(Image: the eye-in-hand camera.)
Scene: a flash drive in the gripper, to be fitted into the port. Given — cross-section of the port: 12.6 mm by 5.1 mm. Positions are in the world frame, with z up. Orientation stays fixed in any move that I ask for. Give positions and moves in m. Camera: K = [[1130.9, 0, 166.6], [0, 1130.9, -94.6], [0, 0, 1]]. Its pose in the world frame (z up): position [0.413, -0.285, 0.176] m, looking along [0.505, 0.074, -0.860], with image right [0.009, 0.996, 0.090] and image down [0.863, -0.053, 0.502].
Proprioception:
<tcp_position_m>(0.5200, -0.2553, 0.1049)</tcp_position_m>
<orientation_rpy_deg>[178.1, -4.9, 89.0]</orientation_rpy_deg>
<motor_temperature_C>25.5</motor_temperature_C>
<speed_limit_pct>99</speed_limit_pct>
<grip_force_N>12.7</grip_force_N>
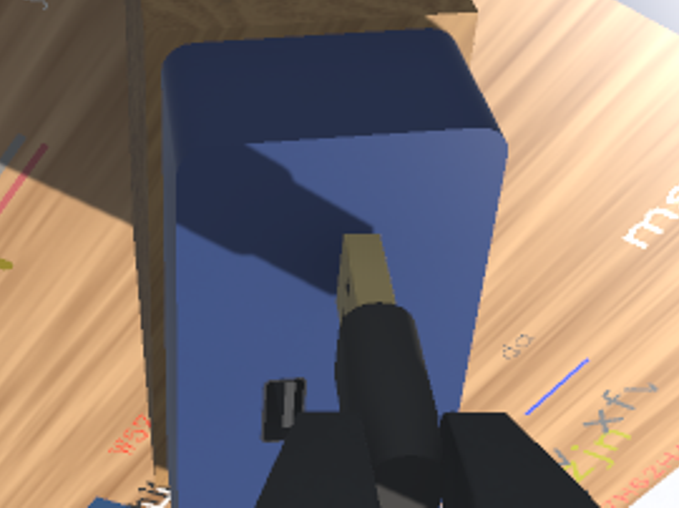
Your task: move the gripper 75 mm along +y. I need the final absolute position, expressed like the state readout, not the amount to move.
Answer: (0.5200, -0.1803, 0.1049)
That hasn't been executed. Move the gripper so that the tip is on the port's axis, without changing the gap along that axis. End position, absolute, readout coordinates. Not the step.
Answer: (0.5476, -0.2633, 0.1049)
